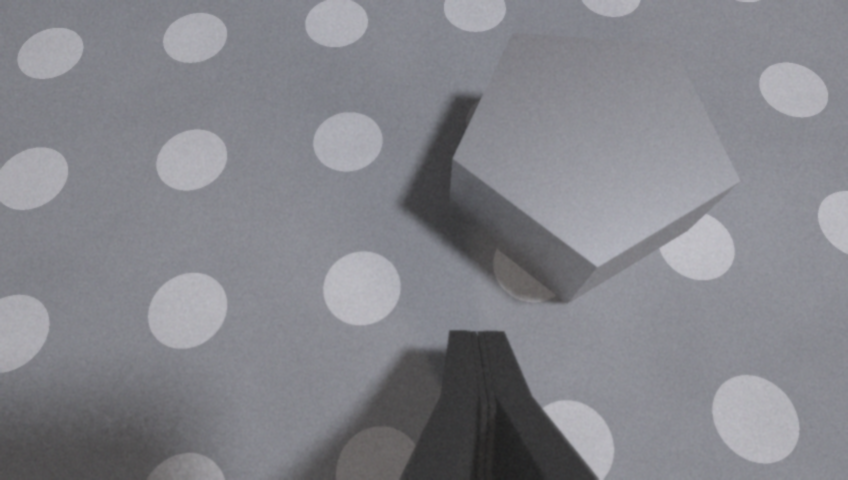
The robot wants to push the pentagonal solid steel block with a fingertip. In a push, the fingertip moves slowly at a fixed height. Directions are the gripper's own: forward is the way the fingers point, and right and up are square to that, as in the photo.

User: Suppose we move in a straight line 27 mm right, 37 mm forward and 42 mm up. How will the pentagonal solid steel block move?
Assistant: It slides along with almost no turn.
